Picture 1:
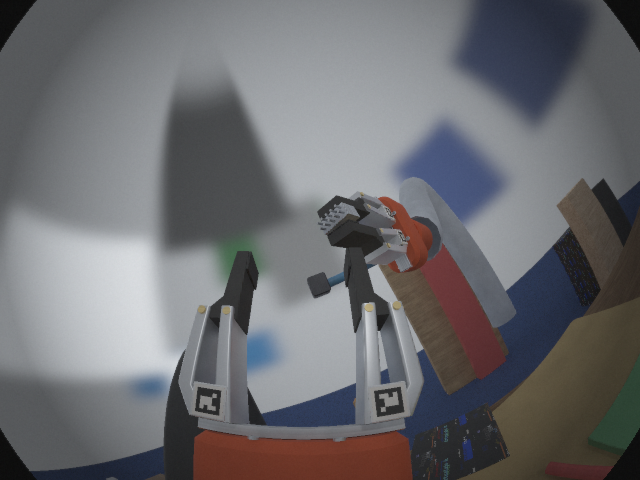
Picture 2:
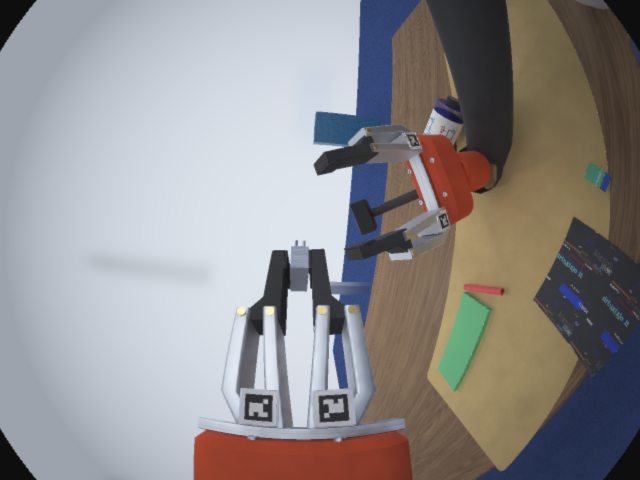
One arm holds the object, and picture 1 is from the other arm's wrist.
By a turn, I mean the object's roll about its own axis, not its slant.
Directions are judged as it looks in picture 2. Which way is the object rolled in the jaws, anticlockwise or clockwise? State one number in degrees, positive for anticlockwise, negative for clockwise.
-5.7
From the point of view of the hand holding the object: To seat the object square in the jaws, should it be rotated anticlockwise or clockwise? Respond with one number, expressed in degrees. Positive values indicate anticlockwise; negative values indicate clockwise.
5.7
